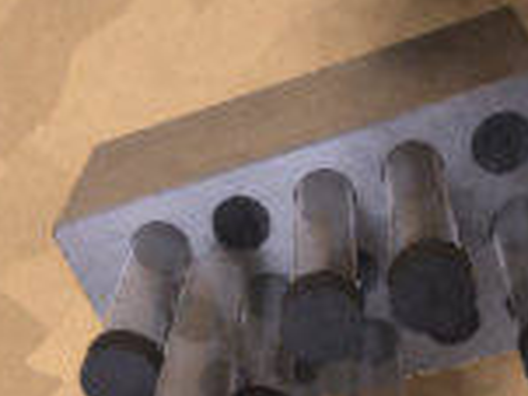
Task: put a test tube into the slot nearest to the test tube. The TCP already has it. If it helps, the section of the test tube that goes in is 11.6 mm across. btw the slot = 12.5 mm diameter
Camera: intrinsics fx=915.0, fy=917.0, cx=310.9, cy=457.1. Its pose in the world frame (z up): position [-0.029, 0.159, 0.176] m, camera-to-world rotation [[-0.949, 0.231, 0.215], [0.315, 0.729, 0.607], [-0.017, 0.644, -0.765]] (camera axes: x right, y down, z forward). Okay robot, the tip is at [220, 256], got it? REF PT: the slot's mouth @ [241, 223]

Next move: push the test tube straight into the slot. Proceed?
Not yet. Move the test tube 2.9 mm right and 2.1 mm closer to the camera. Then slide it straight in.

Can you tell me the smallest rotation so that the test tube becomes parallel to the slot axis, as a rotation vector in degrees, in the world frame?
[0, 0, 0]

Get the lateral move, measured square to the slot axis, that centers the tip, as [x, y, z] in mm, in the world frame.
[-3.6, -0.3, 0.0]

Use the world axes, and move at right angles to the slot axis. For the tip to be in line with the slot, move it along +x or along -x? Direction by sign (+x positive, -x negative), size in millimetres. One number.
-3.6

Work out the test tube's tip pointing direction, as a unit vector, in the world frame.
[0.00, 0.00, -1.00]

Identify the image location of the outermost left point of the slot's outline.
[211, 217]

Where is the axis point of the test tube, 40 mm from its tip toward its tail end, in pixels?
[198, 373]

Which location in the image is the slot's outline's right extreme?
[271, 230]

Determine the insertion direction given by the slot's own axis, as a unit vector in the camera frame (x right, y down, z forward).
[0.02, -0.64, 0.76]

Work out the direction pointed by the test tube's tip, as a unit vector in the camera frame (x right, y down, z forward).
[0.02, -0.64, 0.76]

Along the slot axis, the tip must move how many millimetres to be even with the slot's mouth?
11.5 mm

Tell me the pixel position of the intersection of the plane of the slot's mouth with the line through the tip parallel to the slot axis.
[225, 229]

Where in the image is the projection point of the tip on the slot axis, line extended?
[236, 250]
